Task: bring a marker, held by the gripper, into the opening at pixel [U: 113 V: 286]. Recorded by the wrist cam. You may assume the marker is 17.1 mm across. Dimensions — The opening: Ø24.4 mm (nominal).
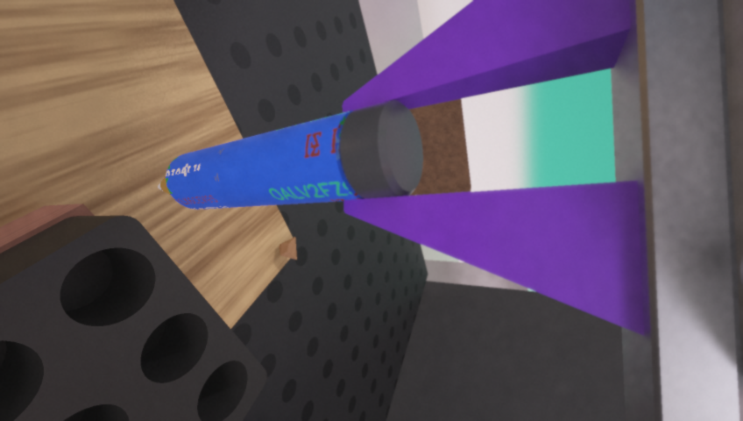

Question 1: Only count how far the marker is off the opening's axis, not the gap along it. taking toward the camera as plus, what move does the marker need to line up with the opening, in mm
+6.6 mm
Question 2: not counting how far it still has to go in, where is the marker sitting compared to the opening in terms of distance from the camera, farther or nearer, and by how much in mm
farther, 6.6 mm
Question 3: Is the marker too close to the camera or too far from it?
Too far
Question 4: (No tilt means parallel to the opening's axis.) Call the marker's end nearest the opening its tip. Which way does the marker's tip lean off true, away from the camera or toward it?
Away
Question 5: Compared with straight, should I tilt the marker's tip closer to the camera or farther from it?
Closer to the camera.
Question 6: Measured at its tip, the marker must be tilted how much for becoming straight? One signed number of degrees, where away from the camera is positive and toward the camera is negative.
-5°
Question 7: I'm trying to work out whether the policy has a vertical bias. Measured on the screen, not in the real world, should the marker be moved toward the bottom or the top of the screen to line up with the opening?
Bottom
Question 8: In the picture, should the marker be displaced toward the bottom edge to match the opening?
Yes
